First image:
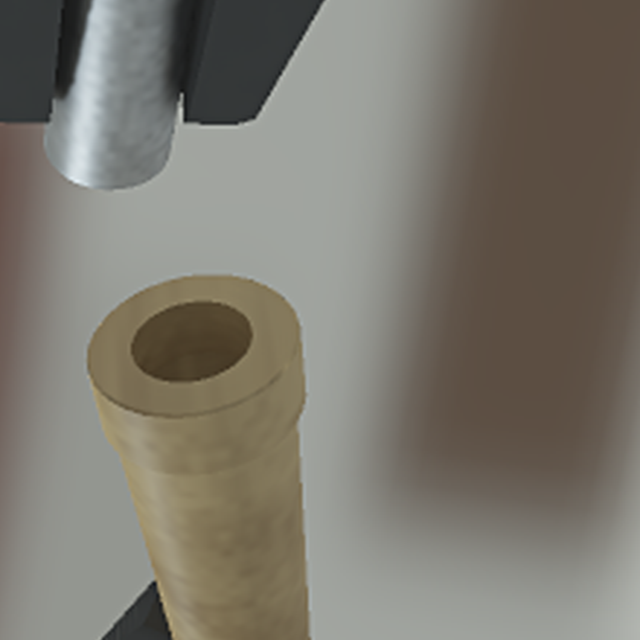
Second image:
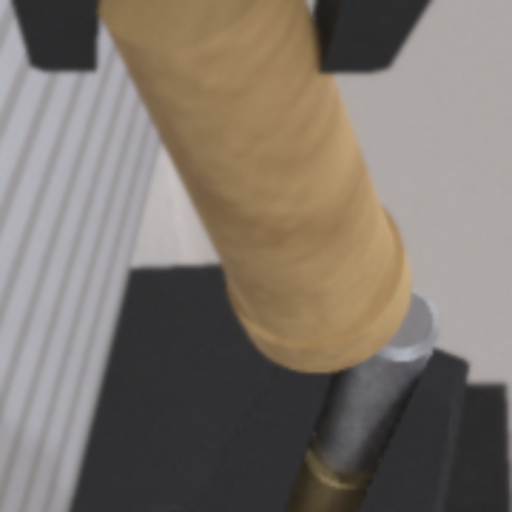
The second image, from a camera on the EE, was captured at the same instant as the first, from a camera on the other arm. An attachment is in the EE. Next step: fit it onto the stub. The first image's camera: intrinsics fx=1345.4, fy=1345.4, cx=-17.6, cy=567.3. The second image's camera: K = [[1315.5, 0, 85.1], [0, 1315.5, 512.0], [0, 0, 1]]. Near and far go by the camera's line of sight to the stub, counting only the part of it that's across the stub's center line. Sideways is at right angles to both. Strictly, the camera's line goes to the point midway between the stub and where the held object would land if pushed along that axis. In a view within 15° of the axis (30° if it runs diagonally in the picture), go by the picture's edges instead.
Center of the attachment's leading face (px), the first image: (191,340)
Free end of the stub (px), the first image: (105,154)
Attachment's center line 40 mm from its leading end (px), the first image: (234,593)
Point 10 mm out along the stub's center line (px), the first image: (96,232)
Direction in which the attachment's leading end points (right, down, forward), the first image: [-0.24, -0.64, -0.73]
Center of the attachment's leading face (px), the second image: (325,293)
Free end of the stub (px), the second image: (399,318)
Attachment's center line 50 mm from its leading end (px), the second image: (227,63)
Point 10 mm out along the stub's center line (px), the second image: (414,281)
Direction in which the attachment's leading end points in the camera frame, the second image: [0.34, 0.26, 0.90]
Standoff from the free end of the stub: 15.2 mm
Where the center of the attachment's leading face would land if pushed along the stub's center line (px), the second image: (309,349)
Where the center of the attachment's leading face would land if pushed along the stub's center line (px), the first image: (216,230)
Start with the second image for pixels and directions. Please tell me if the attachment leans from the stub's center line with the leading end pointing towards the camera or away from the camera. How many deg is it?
Away, 10 degrees
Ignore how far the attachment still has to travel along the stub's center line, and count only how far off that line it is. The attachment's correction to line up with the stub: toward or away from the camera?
Away
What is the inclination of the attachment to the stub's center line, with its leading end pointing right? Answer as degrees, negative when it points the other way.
16
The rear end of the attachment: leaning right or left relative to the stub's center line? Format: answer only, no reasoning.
Left
